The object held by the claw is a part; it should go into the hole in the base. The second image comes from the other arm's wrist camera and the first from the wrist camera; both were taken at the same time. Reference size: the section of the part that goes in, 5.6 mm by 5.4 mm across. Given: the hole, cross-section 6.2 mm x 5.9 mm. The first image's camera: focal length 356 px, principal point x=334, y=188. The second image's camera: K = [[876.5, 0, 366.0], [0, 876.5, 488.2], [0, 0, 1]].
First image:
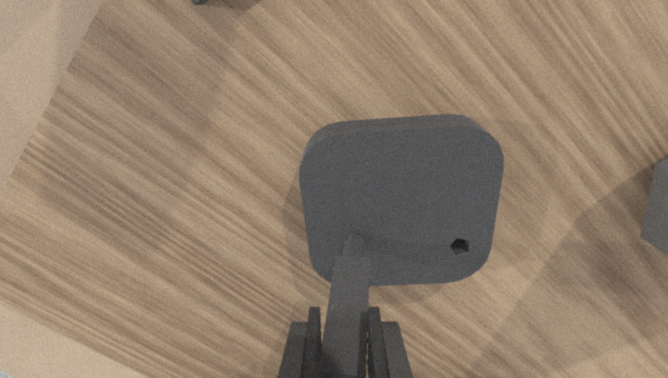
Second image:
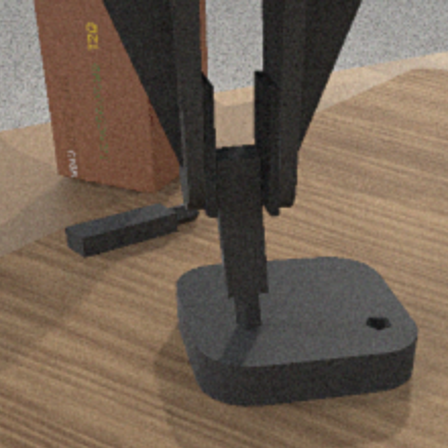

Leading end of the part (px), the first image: x=354, y=240
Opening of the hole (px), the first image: x=460, y=247
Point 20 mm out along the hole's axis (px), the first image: x=485, y=299
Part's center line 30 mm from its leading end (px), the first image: x=346, y=335
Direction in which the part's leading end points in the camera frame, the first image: [0.11, -0.54, 0.83]
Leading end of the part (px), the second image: x=249, y=322
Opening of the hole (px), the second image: x=378, y=322
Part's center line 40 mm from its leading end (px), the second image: x=233, y=153
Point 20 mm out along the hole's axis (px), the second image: x=386, y=242
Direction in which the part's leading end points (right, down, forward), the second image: [-0.02, 0.69, 0.72]
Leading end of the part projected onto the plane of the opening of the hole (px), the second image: x=249, y=324
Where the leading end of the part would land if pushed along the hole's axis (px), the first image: x=354, y=239
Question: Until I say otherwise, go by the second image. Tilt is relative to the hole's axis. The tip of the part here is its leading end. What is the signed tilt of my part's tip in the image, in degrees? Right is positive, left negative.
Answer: 3.7°
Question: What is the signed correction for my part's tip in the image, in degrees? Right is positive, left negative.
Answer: -3.7°
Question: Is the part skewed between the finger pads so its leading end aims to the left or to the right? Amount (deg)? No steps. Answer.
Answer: Right, 5.5°
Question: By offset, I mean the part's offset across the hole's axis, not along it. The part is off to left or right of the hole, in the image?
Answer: Left
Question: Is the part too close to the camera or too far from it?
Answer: Too close
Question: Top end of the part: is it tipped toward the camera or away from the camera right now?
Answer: toward
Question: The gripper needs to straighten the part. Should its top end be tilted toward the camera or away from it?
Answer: away
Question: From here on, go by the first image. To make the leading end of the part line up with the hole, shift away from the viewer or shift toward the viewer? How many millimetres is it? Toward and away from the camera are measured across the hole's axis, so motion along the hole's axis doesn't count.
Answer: Away, 11.1 mm
